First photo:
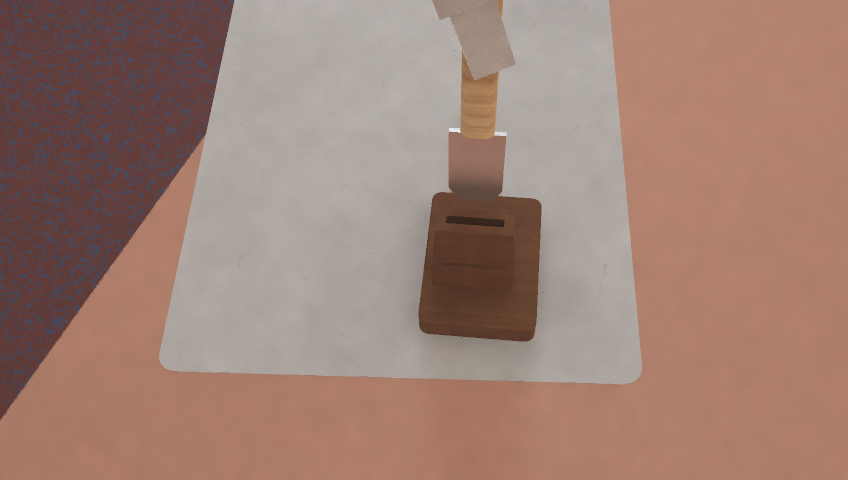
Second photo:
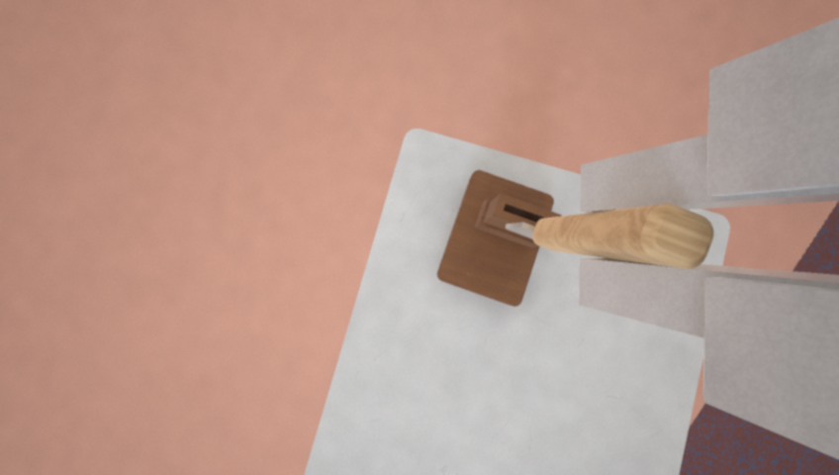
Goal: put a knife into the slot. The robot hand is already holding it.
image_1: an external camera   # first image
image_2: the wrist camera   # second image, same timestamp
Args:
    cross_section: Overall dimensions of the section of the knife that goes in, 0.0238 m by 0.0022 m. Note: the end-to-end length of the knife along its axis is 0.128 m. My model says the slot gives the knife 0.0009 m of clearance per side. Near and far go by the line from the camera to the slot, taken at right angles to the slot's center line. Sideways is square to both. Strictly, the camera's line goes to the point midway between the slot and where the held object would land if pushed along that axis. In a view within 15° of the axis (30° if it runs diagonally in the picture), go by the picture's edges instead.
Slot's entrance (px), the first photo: [475, 221]
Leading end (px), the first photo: [474, 199]
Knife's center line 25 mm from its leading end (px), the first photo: [476, 160]
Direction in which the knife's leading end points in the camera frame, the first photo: [0.01, 0.63, 0.78]
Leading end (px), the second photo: [523, 234]
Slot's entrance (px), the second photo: [527, 215]
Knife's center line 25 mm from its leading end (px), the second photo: [537, 234]
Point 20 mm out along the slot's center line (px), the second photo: [539, 208]
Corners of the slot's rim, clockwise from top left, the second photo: [505, 203], [551, 219], [549, 226], [503, 210]
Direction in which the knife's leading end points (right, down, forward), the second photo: [0.01, -0.01, 1.00]
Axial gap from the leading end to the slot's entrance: 1.8 mm
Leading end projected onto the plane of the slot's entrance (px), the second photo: [522, 234]
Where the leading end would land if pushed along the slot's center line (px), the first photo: [474, 201]
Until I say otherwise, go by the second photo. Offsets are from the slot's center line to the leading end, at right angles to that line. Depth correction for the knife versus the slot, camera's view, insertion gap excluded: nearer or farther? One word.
farther
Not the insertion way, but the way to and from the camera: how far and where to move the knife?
6.5 mm farther from the camera
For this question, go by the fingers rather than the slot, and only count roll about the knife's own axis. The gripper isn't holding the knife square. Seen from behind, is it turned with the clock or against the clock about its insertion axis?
It's turned with the clock.
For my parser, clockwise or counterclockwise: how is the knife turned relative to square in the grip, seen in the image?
clockwise
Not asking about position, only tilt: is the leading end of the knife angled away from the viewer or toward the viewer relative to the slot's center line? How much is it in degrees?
4° away
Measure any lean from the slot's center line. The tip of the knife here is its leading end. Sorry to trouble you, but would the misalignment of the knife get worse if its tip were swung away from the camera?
Yes
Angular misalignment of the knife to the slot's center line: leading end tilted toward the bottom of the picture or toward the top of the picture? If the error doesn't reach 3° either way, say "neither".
Up
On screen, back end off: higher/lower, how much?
Lower, 5°
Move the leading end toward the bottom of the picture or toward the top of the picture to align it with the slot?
Up
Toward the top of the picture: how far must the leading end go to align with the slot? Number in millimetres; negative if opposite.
8.5
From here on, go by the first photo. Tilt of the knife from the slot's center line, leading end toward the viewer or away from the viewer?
Toward
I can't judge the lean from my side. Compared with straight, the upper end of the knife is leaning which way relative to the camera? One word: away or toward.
away
